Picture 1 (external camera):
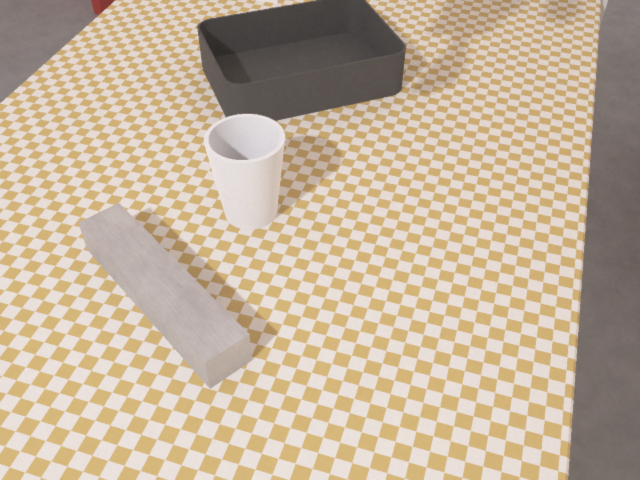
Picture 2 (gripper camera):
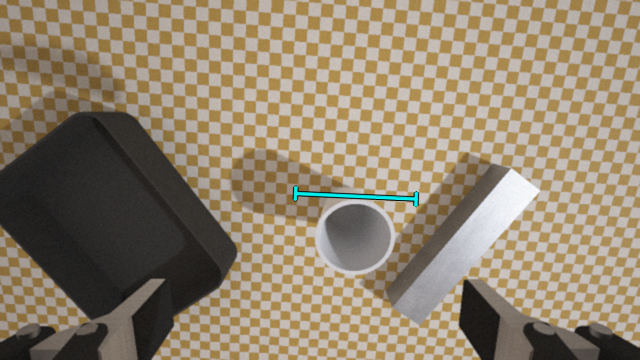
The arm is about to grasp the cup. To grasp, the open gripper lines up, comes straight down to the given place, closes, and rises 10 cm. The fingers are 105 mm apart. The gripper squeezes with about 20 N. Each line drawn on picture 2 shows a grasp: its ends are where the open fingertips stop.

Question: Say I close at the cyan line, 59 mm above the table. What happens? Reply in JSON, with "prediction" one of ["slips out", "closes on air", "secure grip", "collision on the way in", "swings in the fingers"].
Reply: {"prediction": "slips out"}
